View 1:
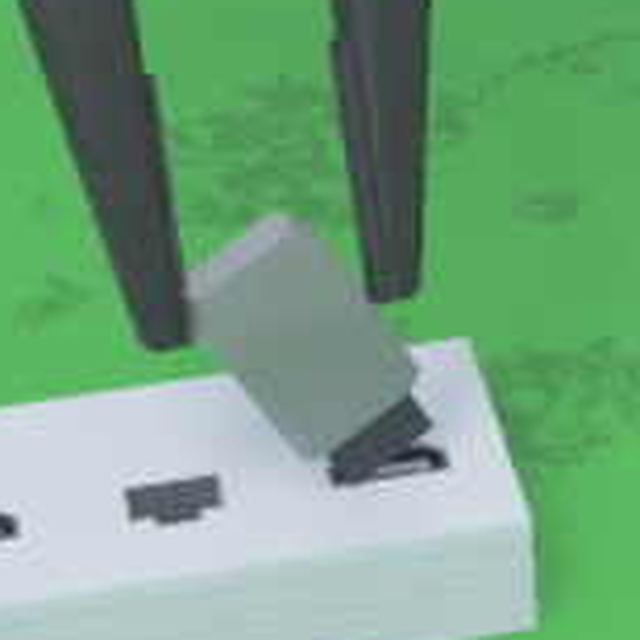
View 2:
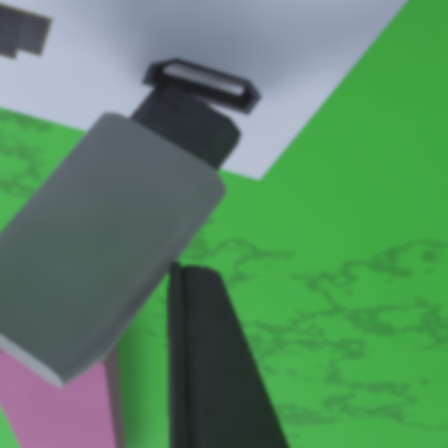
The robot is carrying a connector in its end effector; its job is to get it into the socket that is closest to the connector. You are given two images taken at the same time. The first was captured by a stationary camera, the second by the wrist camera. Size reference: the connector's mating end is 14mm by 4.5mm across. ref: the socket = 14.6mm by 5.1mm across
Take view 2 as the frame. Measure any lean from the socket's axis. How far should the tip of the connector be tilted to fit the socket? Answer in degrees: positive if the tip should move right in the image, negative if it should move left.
-27°
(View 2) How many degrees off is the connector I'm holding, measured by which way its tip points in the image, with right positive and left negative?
27°
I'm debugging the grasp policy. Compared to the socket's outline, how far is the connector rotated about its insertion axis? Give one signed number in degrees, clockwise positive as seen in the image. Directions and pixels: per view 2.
-13°
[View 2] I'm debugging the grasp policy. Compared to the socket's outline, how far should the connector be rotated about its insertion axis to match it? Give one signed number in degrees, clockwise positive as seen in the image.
13°
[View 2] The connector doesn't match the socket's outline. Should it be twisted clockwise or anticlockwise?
clockwise
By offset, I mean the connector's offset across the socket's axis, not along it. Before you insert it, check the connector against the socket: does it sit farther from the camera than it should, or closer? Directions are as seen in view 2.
Farther
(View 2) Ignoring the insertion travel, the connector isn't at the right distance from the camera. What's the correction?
Bring it closer to the camera.
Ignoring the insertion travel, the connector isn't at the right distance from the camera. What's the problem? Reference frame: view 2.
It's too far from the camera.
